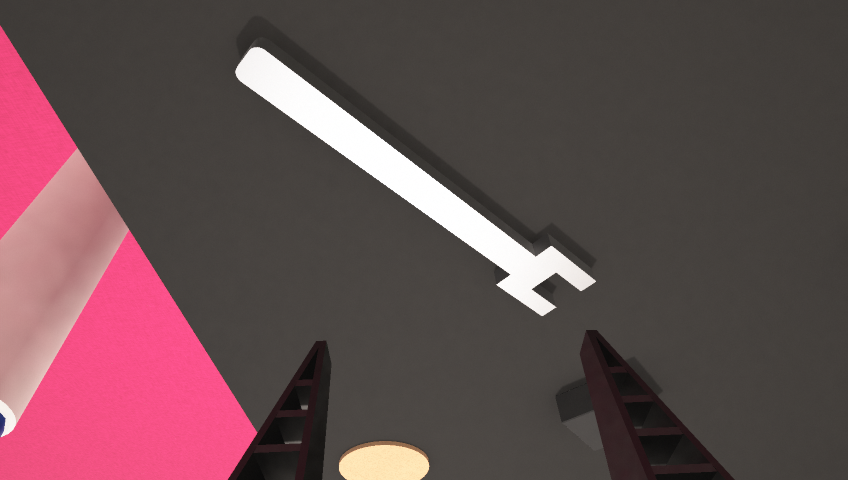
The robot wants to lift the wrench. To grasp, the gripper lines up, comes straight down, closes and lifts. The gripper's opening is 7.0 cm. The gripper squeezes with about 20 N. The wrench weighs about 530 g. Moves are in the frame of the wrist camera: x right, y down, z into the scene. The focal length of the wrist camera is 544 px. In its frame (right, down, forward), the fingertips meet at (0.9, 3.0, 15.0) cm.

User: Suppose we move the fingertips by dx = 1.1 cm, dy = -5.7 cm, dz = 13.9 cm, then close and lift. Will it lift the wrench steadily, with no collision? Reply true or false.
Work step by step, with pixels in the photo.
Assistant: Open fingertips: (395, 191) and (527, 186)
Their height above the table: 2.0 cm
Way in: clear.
Between the pads: nothing. They close 0.8 cm short of it.
Answer: false

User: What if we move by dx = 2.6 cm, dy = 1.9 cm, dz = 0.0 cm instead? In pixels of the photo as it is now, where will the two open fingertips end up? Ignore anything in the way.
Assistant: (425, 421) and (678, 410)
